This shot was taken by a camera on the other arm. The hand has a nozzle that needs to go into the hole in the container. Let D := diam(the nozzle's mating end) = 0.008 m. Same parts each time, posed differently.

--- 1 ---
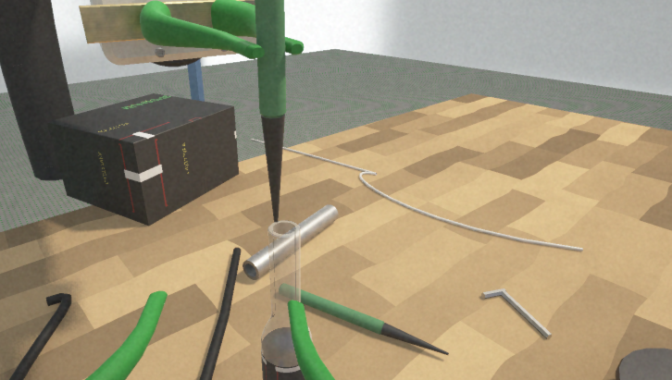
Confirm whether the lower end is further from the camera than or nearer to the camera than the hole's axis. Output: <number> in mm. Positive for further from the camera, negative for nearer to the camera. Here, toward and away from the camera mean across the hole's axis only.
-4.0

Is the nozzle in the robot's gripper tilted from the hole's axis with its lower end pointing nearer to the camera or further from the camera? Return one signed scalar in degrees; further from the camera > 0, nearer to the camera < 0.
1

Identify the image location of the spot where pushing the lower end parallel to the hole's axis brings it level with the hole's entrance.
(276, 233)

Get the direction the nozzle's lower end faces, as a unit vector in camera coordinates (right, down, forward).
[0.01, 0.89, 0.45]

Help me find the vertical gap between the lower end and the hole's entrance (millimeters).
5.5 mm

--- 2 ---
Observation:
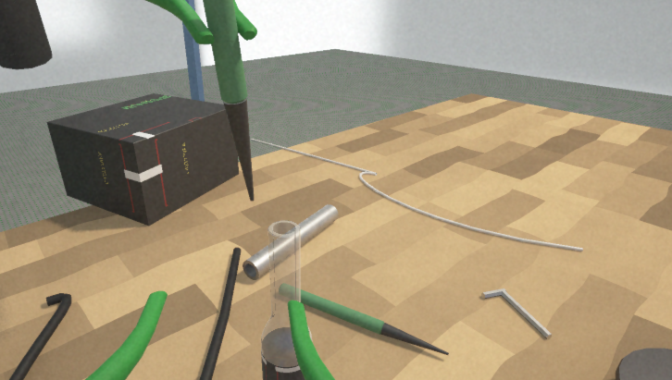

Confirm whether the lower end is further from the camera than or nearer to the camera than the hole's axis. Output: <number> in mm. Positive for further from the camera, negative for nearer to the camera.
4.8

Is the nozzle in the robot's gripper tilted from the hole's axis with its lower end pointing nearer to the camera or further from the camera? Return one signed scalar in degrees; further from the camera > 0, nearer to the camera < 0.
7

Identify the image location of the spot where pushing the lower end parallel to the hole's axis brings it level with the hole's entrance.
(253, 223)

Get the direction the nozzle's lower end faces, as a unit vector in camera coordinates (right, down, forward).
[0.09, 0.83, 0.55]

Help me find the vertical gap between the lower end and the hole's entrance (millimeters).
10.4 mm

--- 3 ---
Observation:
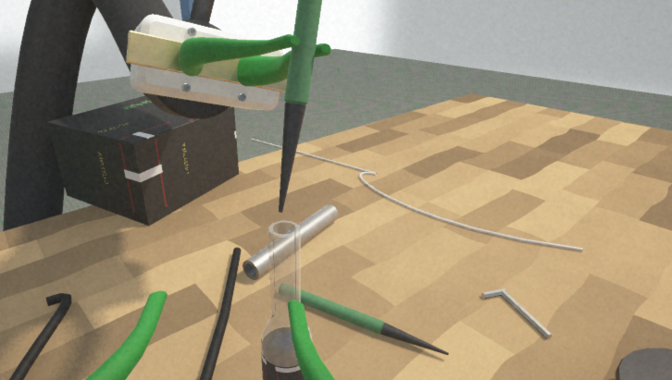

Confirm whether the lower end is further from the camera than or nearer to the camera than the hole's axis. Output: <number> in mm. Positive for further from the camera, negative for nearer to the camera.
1.0

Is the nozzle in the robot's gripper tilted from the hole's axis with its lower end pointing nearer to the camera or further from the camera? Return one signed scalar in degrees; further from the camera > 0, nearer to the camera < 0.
-18

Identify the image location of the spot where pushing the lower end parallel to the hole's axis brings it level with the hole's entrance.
(280, 226)

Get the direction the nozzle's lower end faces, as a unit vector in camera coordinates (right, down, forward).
[-0.14, 0.98, 0.14]

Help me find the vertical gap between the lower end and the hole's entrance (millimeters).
6.6 mm

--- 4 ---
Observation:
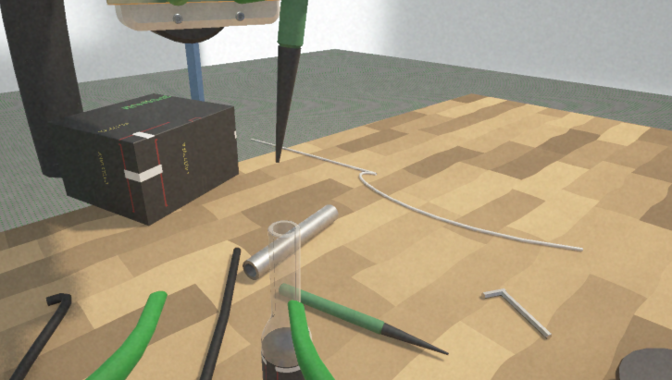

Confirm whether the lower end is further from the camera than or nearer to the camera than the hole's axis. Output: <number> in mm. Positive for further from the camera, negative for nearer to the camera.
4.4

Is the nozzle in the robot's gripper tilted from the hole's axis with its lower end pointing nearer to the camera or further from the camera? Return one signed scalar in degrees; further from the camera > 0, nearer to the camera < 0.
-2

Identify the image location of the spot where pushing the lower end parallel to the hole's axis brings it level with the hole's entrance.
(279, 222)

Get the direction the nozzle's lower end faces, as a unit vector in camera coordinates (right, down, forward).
[-0.11, 0.91, 0.40]

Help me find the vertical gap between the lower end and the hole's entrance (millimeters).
25.9 mm
